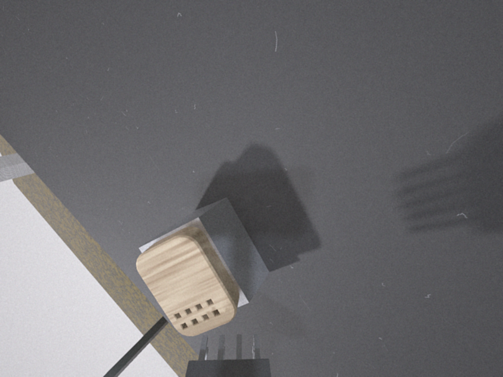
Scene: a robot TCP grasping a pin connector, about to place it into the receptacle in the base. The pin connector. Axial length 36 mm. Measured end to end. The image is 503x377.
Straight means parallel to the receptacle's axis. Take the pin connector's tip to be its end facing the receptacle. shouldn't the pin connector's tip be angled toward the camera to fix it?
no
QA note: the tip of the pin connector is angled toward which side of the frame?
Left
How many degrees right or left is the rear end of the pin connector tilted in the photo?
10° right.
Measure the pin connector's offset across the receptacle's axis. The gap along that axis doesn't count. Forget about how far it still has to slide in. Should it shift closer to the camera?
No
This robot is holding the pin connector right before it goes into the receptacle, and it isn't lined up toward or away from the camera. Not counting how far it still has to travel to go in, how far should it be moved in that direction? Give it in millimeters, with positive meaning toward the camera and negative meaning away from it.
-18.0 mm
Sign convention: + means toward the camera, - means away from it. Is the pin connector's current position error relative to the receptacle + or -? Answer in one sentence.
The error is +.
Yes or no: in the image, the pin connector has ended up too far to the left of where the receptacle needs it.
No
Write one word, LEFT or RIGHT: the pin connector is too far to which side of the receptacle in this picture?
RIGHT
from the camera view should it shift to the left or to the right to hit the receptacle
to the left
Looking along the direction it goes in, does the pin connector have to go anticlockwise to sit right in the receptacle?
Yes
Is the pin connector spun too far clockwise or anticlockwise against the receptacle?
clockwise
